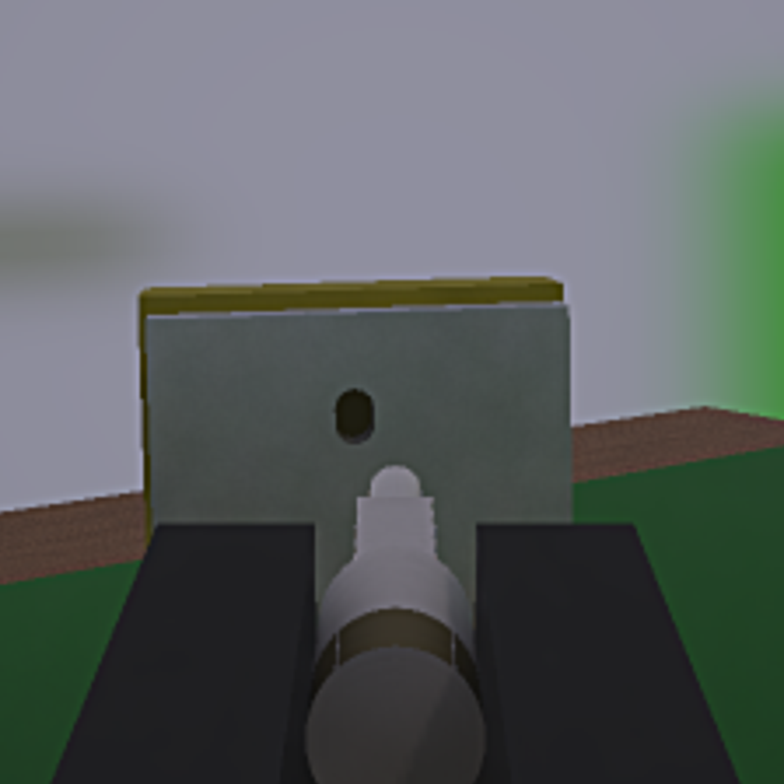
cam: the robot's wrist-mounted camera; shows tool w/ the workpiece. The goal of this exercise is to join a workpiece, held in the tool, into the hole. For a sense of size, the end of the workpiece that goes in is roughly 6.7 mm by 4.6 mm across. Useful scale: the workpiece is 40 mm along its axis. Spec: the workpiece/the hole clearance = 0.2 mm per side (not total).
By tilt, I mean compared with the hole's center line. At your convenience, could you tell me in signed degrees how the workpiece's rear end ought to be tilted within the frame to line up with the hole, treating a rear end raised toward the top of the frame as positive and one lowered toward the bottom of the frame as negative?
+9°

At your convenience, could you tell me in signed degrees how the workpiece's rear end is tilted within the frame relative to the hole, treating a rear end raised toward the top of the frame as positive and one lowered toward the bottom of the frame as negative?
-9°

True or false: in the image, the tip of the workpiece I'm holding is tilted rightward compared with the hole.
True

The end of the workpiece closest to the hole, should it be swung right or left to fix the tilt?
It should be swung left.

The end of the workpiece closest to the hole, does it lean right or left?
It leans right.

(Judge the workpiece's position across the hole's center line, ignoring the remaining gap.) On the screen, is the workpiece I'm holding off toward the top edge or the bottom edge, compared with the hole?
top
